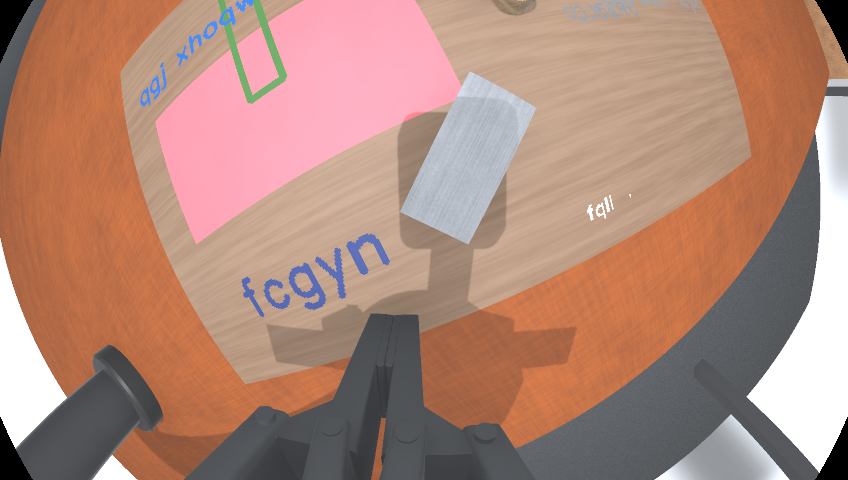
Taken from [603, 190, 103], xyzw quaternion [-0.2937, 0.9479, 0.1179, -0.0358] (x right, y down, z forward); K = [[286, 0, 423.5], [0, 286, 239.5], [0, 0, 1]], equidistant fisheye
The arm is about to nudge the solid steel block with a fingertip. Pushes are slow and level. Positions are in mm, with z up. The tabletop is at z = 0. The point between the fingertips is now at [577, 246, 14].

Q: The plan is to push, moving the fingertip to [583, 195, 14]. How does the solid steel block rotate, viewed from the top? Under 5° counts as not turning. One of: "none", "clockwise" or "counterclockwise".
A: counterclockwise

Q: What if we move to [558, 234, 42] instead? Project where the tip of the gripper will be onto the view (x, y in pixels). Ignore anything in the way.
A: [464, 392]

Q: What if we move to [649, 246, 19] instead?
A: [228, 237]
